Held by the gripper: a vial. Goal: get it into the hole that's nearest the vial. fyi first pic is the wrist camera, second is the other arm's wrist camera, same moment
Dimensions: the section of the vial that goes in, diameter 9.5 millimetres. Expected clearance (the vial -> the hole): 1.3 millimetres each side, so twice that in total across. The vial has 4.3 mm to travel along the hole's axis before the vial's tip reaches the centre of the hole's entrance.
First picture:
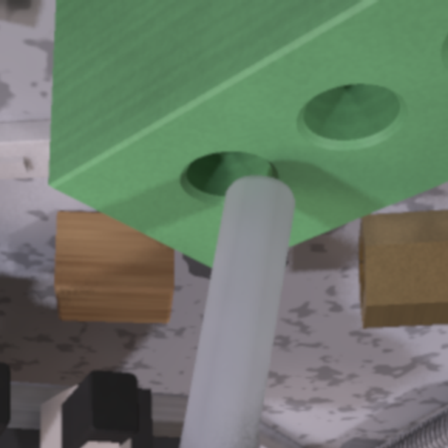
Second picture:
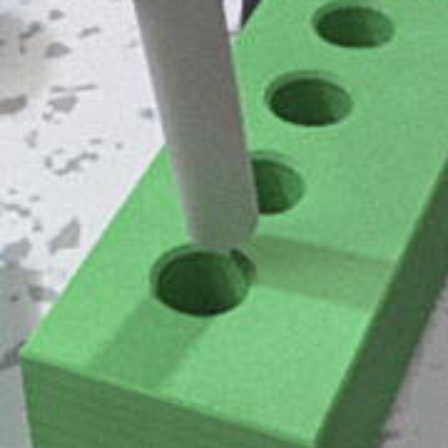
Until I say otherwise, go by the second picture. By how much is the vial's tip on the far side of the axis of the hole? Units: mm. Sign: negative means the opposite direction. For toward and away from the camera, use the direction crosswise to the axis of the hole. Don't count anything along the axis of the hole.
4.9
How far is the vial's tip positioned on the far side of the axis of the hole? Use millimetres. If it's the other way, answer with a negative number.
4.9
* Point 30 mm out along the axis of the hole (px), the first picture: (231, 379)
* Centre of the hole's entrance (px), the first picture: (229, 179)
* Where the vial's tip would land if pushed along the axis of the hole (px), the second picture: (222, 252)
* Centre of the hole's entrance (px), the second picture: (203, 278)
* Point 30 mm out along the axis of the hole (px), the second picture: (206, 79)
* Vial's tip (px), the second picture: (222, 227)
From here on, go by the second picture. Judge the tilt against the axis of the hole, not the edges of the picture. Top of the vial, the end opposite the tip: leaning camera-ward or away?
Camera-ward
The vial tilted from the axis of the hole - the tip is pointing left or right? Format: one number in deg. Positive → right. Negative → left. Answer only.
9
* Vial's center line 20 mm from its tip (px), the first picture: (238, 326)
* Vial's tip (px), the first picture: (261, 193)
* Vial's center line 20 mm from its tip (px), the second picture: (198, 104)
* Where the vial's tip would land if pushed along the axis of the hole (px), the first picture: (260, 165)
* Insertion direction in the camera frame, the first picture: [0.00, -0.97, 0.26]
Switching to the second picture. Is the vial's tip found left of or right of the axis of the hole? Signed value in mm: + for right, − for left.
2.4
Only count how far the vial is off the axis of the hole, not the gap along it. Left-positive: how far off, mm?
-2.4 mm
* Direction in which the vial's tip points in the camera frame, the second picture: [0.22, 0.59, 0.78]
